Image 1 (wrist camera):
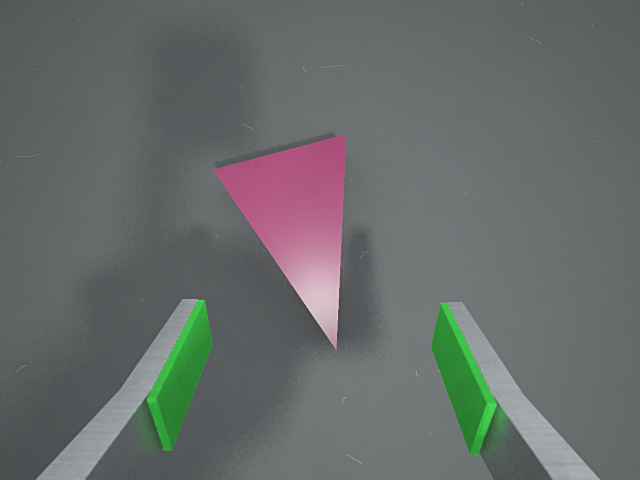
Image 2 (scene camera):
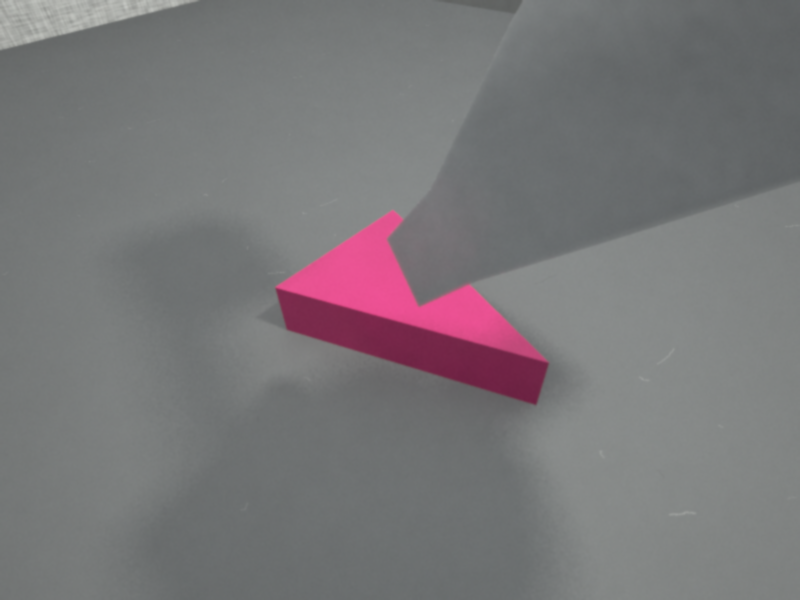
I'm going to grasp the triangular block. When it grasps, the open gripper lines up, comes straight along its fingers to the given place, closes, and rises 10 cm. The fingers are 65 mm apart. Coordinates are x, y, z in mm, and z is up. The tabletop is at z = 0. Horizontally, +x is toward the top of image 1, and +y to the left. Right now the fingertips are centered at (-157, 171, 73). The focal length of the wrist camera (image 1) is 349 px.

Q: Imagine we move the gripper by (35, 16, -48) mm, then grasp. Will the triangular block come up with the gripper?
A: No

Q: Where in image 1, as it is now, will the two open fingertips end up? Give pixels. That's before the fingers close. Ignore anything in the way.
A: (212, 239) and (358, 241)

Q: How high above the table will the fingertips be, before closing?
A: 25 mm

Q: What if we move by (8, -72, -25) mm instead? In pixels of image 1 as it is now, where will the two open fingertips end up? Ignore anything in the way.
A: (430, 298) and (610, 300)

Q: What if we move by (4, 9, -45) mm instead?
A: (222, 309) and (377, 311)
